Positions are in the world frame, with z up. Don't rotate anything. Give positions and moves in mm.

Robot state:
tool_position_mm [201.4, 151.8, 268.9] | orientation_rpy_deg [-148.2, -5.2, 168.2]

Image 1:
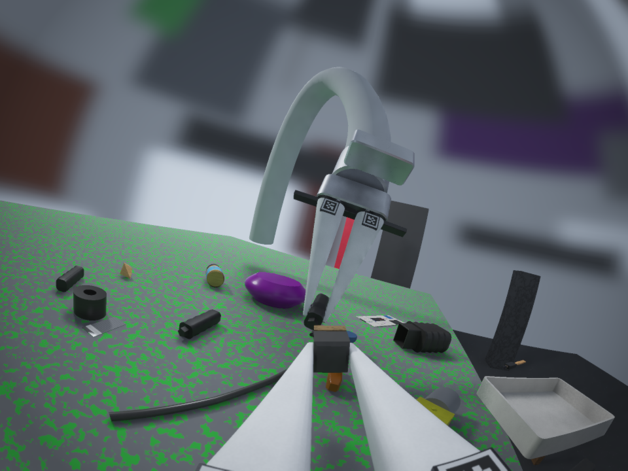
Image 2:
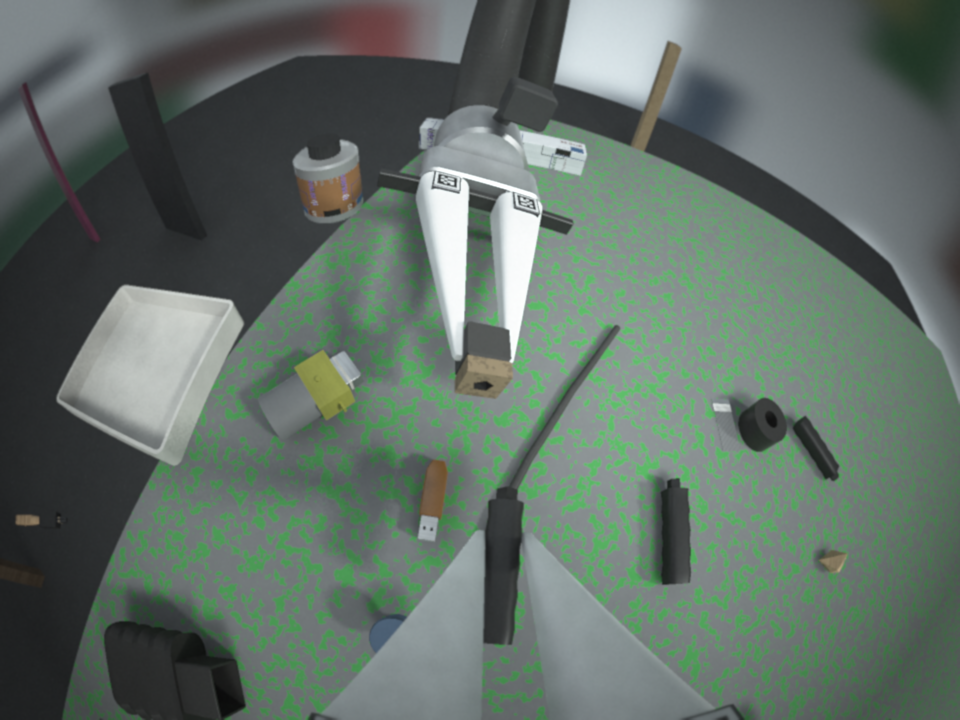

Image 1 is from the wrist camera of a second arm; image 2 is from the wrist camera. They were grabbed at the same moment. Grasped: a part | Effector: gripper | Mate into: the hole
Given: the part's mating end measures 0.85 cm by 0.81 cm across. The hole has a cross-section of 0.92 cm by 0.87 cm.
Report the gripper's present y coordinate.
151.8 mm
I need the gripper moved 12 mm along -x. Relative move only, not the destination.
[-12.0, 0.0, 0.0]
